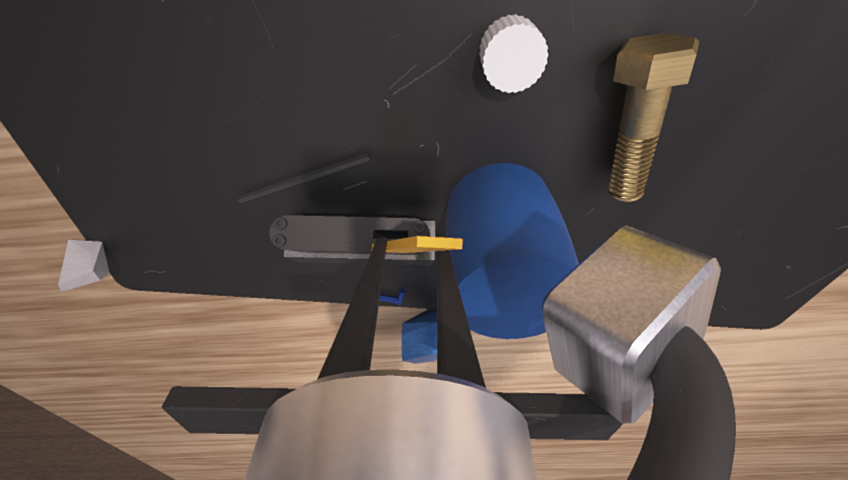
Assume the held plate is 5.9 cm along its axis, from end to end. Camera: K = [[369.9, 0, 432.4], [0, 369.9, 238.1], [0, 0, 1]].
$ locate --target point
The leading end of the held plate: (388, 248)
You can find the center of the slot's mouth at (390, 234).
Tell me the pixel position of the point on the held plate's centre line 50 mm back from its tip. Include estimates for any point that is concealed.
(429, 244)

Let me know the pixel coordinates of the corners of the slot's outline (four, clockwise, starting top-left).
(373, 229), (407, 230), (407, 238), (372, 238)

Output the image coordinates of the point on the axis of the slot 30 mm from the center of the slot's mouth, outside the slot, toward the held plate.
(383, 226)

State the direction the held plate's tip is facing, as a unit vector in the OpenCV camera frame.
[-0.40, 0.06, 0.92]

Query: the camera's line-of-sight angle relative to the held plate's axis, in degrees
17°

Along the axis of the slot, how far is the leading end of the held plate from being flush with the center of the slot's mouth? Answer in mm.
Hard to tell from nearly end-on: probably 2 to 22 mm. A side view would help.

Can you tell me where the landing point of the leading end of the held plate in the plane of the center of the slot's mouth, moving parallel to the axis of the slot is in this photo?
(389, 249)

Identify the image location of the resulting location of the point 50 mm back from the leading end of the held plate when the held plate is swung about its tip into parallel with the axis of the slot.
(373, 239)

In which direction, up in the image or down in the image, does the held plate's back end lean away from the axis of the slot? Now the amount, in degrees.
down, 1°

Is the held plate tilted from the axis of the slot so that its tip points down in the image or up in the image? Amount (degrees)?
up, 1°

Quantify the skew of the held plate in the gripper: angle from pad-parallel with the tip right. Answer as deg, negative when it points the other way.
-23

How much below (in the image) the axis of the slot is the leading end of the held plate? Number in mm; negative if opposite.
7.4

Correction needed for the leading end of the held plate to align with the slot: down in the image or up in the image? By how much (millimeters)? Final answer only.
up, 7.4 mm

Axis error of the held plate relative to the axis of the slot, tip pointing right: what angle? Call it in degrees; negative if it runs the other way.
-23

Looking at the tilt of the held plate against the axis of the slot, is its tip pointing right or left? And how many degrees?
left, 23°
